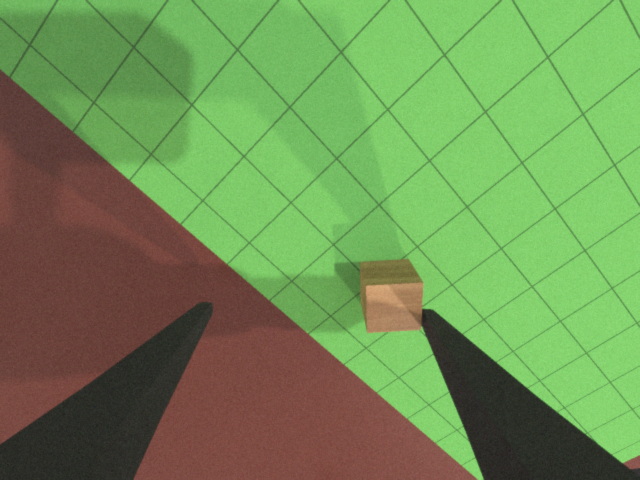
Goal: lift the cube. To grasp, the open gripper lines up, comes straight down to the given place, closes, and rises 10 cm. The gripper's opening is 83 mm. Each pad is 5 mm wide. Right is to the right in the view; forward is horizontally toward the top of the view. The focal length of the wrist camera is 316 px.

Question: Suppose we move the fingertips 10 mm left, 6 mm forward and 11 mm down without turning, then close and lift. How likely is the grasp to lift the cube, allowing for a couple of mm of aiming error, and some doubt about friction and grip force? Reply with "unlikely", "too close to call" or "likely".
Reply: unlikely
